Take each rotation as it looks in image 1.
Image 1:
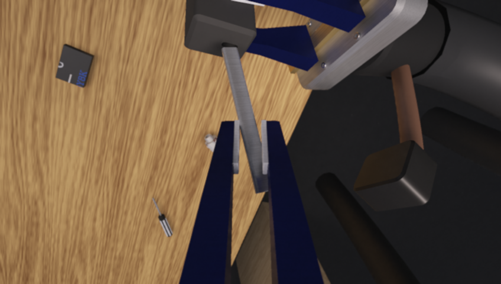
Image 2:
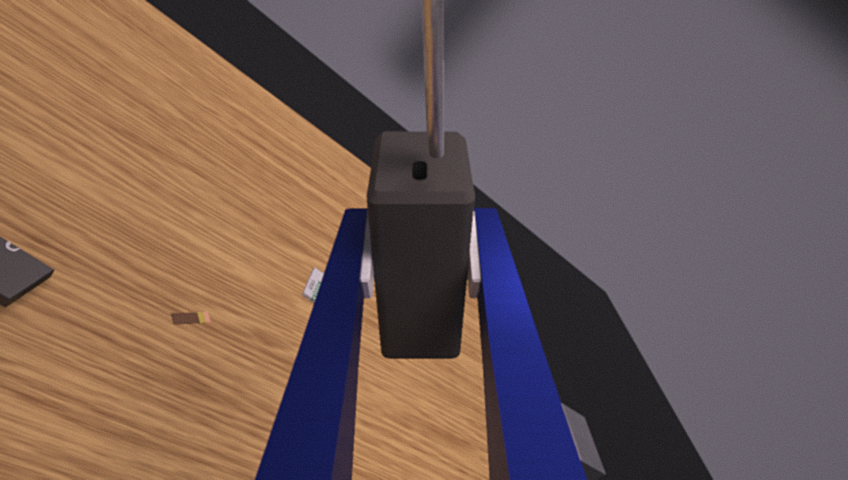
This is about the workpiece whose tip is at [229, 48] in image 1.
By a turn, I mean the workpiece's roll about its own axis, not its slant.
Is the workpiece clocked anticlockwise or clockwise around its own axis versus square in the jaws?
clockwise
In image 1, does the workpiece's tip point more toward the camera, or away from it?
away
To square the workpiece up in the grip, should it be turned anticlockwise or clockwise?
anticlockwise
